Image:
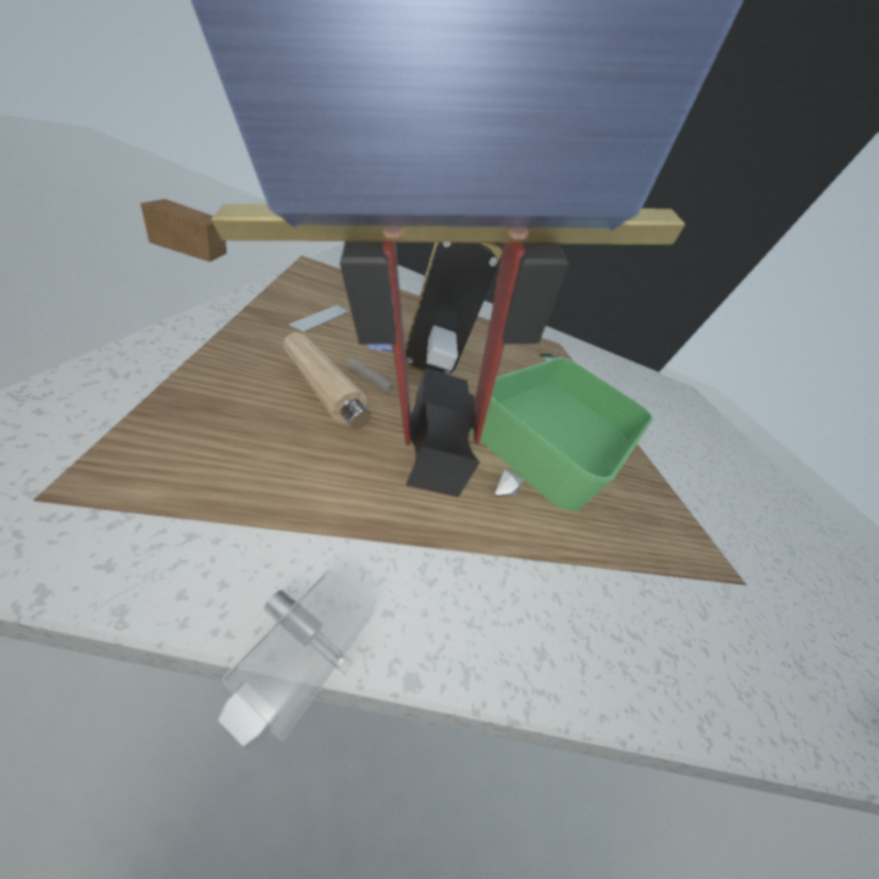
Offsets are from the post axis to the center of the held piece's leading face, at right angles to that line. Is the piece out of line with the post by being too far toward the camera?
No
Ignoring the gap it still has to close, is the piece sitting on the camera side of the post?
No
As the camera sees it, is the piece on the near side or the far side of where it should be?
the far side
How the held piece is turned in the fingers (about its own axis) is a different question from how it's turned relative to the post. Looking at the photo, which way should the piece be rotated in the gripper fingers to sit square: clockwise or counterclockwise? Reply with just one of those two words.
counterclockwise
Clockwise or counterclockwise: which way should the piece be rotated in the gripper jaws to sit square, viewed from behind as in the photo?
Counterclockwise
